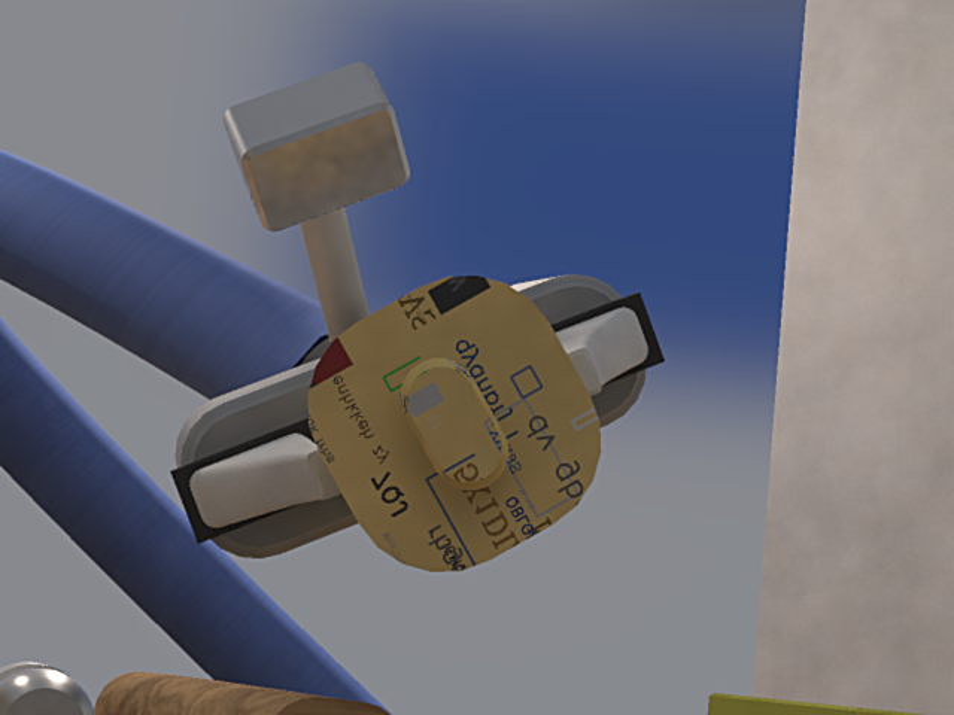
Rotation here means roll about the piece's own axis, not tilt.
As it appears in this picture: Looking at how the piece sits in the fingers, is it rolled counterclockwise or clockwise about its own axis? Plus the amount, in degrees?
counterclockwise, 8 deg
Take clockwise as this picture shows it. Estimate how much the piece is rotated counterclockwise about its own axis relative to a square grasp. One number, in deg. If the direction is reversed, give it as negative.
8
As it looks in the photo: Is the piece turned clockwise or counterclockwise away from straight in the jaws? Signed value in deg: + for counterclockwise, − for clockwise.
8
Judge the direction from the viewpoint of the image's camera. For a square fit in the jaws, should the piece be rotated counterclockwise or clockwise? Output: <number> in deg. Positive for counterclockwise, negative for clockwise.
-8
